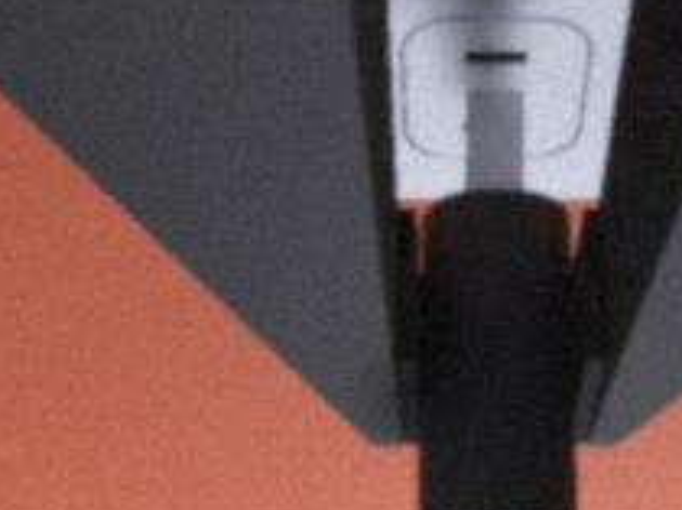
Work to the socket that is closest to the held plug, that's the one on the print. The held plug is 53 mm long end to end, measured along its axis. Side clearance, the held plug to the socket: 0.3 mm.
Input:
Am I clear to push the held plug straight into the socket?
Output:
Yes. It's lined up and straight, so push it straight in.
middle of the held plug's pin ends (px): (492, 126)
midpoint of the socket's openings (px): (494, 93)
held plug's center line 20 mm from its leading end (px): (493, 282)
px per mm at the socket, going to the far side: 5.4
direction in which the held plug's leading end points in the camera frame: [0.01, -0.95, 0.30]
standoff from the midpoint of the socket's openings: 4 mm
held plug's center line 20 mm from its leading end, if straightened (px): (494, 282)
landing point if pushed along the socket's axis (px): (492, 92)
